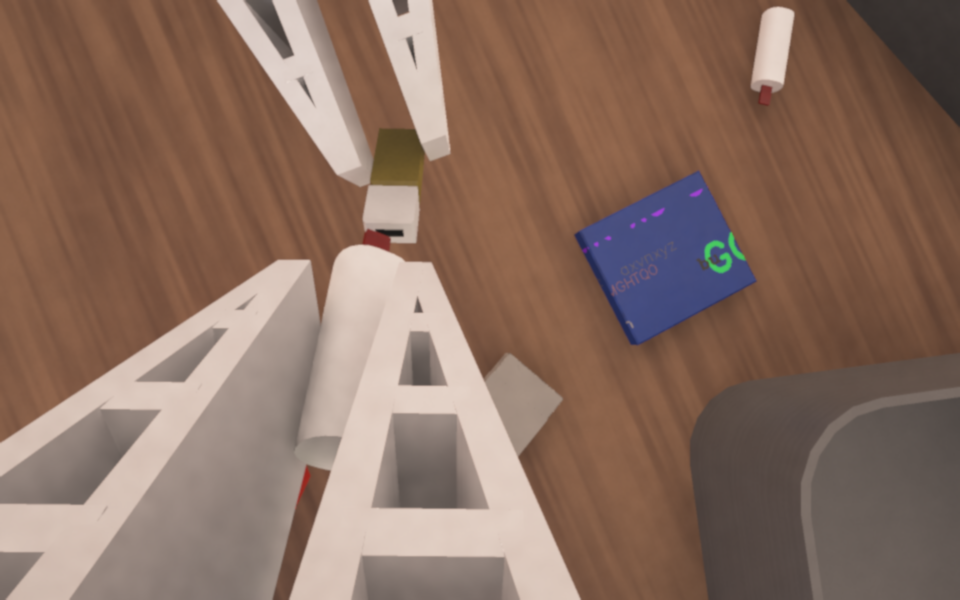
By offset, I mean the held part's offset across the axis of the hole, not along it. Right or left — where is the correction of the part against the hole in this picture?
Right
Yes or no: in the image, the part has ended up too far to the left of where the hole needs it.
Yes
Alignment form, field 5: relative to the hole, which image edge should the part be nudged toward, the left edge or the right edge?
Right edge
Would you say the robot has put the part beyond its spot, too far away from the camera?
No
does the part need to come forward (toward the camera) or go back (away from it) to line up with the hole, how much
back, 1.5 mm
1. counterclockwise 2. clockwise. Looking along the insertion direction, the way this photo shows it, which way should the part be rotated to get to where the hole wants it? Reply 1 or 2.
1
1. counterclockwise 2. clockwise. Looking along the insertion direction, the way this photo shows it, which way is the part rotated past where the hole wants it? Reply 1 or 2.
2
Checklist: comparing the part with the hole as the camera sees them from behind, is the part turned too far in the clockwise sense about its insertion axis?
Yes
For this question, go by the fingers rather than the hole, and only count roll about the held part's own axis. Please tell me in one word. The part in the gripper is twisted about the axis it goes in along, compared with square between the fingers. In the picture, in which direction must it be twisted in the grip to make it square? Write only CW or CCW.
CCW
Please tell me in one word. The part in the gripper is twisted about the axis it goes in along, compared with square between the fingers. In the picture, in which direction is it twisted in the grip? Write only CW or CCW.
CW
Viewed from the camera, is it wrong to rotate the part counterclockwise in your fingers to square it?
No
